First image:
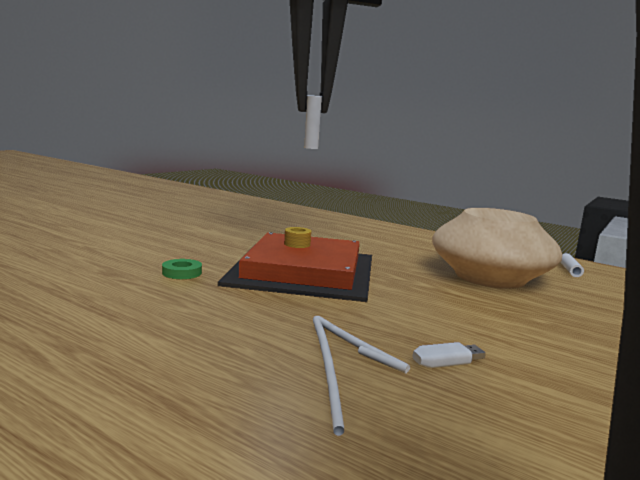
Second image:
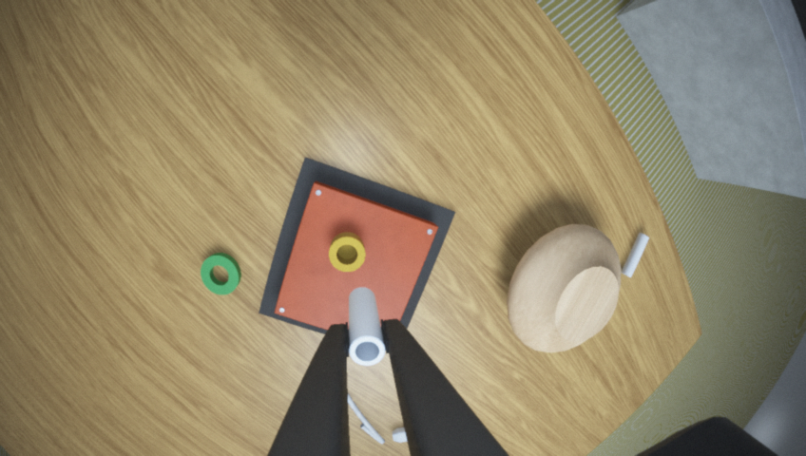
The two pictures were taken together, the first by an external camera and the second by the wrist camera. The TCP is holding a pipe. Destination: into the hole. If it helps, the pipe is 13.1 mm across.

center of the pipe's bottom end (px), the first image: (311,148)
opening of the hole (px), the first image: (298,229)
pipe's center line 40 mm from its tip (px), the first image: (313,104)
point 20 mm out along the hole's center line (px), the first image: (299,209)
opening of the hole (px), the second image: (347,254)
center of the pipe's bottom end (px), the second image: (362,299)
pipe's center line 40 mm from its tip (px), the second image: (366,341)
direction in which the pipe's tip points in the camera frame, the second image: [-0.15, -0.21, 0.97]
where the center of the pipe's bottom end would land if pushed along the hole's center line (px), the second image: (358,253)
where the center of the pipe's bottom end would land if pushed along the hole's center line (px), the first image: (305,229)
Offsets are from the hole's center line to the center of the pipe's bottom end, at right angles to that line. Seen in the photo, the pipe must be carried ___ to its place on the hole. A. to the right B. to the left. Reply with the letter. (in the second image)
B
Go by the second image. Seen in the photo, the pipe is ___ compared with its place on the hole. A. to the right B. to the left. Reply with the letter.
A
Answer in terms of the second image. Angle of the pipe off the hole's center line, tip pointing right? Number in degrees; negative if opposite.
0
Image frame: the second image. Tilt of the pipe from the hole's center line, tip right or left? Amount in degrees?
0°
